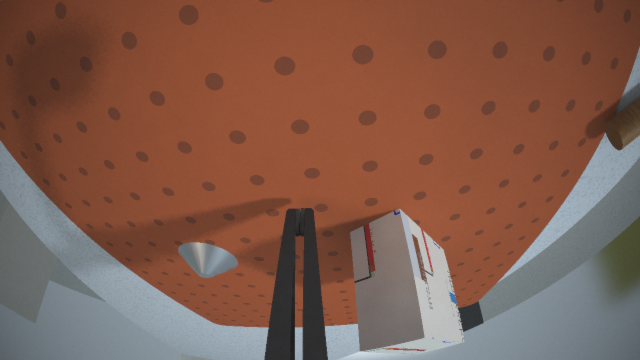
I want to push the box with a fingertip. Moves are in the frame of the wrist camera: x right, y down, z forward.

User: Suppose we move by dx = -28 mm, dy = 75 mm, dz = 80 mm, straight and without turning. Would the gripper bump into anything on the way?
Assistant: No
